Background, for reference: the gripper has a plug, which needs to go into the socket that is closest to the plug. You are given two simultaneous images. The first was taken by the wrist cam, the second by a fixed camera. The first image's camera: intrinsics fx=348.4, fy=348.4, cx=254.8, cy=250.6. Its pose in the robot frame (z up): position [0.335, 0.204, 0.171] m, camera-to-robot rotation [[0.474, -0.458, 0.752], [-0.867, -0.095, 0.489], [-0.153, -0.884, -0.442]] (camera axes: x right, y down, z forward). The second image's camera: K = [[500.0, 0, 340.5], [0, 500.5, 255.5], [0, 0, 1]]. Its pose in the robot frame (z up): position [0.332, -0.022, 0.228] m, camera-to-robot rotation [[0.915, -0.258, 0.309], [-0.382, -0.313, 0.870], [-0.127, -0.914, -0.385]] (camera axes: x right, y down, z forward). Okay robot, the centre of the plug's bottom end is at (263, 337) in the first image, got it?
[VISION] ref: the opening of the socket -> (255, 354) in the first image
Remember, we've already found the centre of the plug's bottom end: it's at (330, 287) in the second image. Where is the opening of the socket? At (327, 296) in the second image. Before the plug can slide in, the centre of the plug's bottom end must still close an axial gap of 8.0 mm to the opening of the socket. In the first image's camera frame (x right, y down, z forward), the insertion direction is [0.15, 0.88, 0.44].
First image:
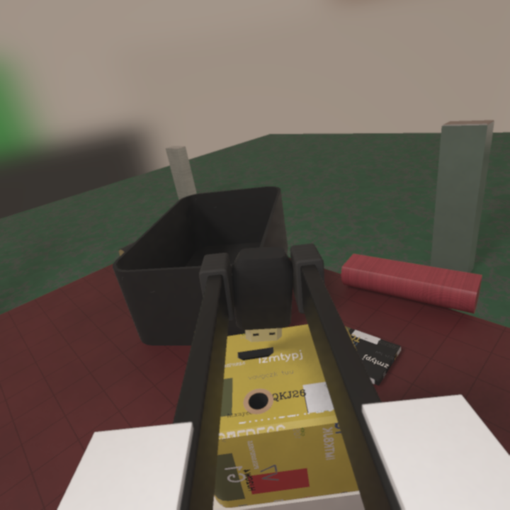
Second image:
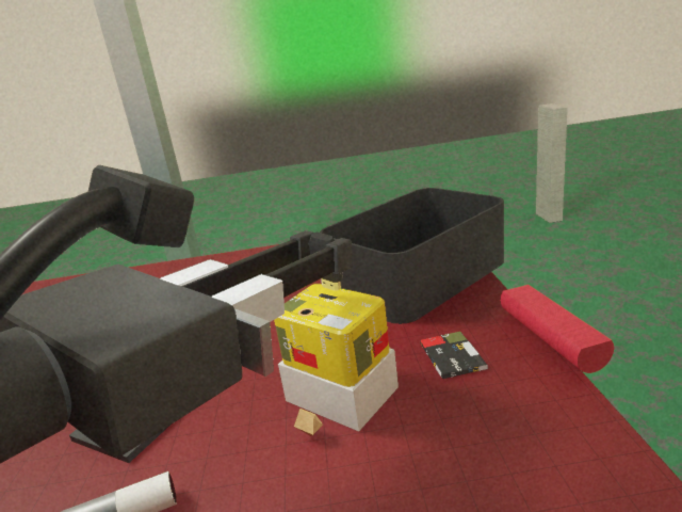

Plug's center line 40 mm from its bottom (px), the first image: (262, 254)
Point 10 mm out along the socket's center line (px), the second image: (325, 283)
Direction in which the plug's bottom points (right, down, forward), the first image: [0.03, 0.81, 0.58]
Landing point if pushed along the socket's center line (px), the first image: (266, 352)
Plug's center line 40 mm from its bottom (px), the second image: (321, 236)
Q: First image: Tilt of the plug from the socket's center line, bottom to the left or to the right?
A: Left
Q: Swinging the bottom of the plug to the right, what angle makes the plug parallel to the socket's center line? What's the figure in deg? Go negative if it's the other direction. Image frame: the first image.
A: 6
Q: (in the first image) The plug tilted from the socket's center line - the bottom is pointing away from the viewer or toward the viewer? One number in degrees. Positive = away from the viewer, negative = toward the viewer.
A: 10
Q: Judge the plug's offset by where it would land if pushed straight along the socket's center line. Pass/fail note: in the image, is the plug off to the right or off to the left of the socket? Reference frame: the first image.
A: Off to the right
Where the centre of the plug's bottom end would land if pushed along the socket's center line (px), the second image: (332, 297)
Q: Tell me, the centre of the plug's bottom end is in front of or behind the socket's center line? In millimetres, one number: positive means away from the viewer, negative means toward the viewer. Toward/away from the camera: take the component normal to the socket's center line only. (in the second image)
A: -3
